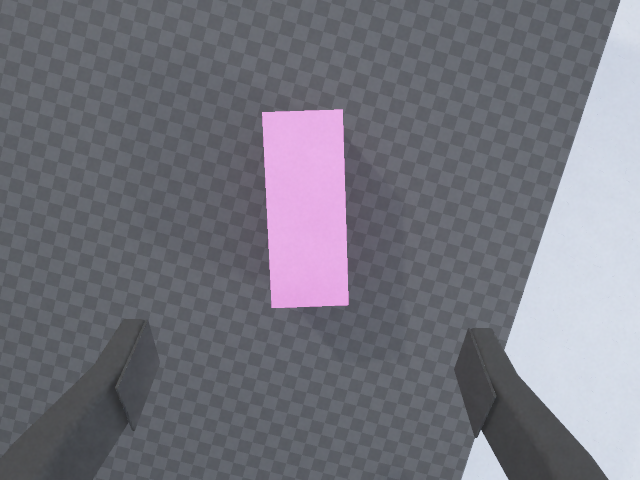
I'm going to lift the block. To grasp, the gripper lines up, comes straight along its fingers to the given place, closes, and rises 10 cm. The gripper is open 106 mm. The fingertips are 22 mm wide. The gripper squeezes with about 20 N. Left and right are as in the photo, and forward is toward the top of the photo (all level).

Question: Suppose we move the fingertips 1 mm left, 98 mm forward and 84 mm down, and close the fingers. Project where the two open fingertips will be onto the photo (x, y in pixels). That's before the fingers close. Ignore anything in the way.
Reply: (205, 102) and (410, 109)

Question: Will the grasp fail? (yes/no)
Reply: no
